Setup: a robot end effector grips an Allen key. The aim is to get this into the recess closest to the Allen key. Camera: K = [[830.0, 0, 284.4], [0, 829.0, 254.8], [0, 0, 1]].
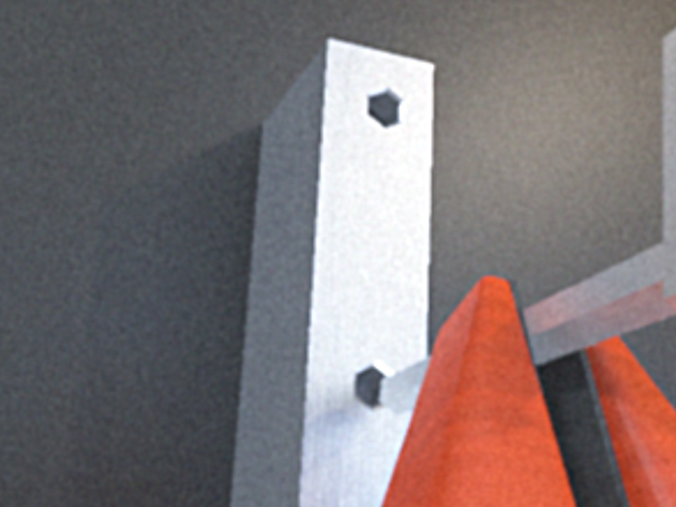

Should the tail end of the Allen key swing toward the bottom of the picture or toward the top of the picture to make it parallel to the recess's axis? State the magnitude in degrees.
down, 5 deg
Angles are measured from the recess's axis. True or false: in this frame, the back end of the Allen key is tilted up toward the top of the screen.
True
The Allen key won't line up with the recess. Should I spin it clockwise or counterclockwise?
Spin it 7° counterclockwise.
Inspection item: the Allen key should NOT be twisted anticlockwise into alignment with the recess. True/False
False
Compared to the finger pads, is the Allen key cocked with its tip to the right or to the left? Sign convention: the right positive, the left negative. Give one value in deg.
+2
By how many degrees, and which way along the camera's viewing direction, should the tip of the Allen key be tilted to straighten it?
2° toward the camera
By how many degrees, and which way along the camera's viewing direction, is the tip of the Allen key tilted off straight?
2° away from the camera
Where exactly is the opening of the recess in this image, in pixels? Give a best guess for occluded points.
[375, 385]
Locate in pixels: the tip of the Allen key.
[398, 394]
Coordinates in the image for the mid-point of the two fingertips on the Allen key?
[515, 315]
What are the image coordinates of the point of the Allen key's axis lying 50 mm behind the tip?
[604, 307]
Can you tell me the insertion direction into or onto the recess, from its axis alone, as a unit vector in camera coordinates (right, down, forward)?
[-0.33, 0.24, 0.91]
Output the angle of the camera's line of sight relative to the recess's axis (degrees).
26 deg
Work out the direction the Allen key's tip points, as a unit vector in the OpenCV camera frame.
[-0.27, 0.32, 0.91]
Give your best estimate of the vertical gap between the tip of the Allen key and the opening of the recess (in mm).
8 mm
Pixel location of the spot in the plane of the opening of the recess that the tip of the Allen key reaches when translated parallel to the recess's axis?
[376, 398]
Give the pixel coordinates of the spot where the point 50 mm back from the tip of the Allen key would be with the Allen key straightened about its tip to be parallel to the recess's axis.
[635, 349]
